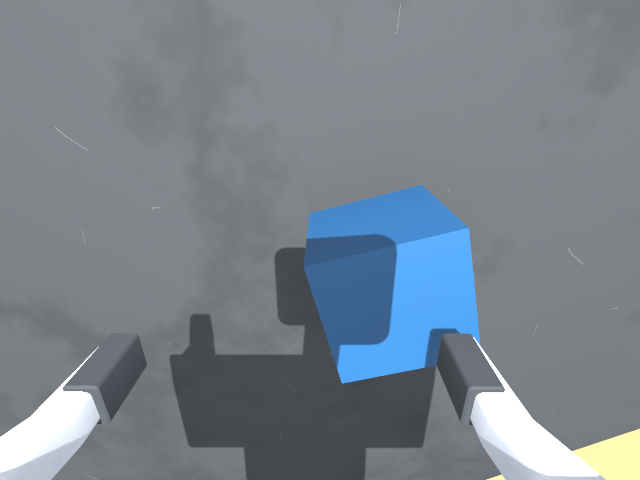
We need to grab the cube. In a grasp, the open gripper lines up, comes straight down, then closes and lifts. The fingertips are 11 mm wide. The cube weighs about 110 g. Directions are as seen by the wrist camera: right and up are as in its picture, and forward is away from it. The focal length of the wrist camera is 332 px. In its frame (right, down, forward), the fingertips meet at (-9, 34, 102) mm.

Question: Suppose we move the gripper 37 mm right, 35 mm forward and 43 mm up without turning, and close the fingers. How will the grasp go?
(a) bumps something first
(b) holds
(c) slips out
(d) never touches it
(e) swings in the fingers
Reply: b

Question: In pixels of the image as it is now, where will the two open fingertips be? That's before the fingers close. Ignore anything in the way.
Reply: (276, 219) and (497, 218)

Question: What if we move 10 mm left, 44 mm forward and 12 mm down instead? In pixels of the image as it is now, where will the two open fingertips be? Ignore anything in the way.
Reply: (174, 343) and (380, 344)

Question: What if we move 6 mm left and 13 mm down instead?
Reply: (124, 391) and (418, 391)

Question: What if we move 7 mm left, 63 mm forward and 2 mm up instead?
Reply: (195, 304) and (378, 304)

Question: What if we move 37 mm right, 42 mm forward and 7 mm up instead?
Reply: (280, 301) and (489, 301)
